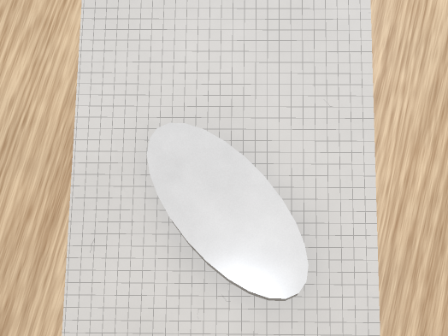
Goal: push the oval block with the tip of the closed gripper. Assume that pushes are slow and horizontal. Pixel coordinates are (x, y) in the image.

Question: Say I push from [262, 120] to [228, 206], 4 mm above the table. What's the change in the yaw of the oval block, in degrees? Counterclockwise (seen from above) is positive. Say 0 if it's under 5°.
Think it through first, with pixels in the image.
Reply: In the image, it goes mostly down.
The center of mass is at [226, 211].
The push's line passes through the center of mass.
Pushing down, through the center of mass, slides it with almost no turn.
Answer: 0
